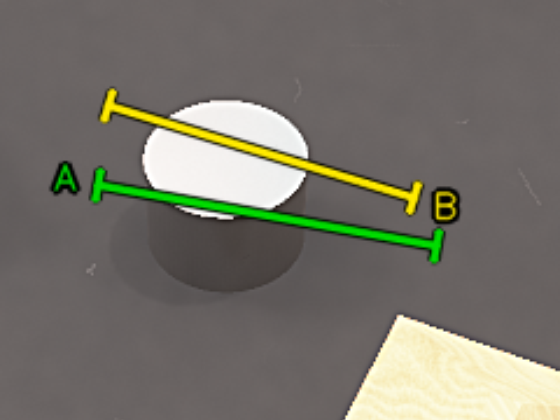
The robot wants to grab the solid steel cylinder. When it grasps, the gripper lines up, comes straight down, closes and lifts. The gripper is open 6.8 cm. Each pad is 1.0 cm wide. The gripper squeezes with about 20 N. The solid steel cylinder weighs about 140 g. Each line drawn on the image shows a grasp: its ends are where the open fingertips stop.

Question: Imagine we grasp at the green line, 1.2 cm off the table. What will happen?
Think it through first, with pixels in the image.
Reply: Open fingertips: [98, 185] and [436, 245]
Way in: clear.
The fingers overlap it by 1.0 cm from their tips.
Width at the pads: 3.1 cm
Once gripped, the pads press on it head-on.
Weight: about 140 g
Center of mass: [225, 195], 0.4 cm horizontally from the middle of where it's gripped
The pads can hold that.
Answer: It's held firmly, and lifts cleanly.
